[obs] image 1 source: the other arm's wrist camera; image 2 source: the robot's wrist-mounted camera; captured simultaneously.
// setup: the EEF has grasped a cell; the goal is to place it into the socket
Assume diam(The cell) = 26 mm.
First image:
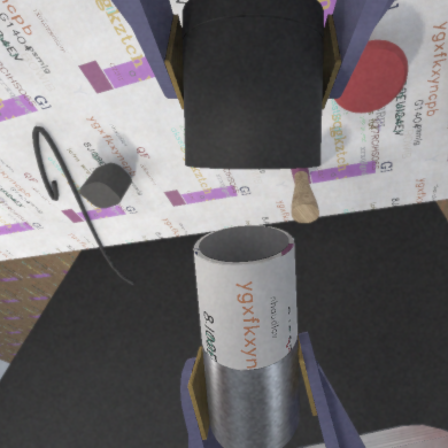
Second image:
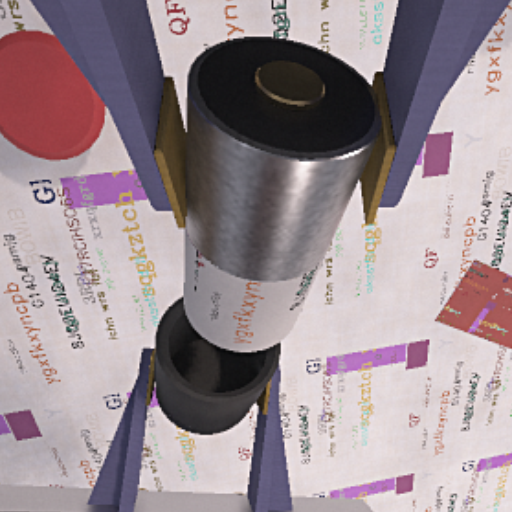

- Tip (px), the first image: (244, 240)
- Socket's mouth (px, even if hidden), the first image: (252, 164)
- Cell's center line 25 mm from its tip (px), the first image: (249, 327)
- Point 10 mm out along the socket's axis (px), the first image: (252, 203)
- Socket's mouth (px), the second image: (219, 342)
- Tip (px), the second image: (242, 301)
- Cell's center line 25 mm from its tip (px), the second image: (259, 224)
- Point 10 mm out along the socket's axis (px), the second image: (225, 325)
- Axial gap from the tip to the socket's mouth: 20 mm
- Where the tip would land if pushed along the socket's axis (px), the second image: (228, 338)
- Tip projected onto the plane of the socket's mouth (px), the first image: (243, 164)
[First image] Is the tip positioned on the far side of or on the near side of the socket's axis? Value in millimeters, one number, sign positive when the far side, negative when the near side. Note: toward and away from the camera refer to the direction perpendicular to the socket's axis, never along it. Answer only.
1
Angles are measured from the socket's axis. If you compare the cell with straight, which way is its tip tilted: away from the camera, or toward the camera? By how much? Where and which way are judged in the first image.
Toward the camera, 3 degrees
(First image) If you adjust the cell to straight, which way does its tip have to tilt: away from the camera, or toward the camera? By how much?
Away from the camera, 3 degrees
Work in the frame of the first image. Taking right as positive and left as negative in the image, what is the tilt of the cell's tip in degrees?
-3°
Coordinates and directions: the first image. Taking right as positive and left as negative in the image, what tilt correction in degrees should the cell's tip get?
3°
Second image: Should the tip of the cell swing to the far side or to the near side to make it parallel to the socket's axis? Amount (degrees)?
2° to the far side
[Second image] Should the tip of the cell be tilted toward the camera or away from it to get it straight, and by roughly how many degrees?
Away from the camera, 2°
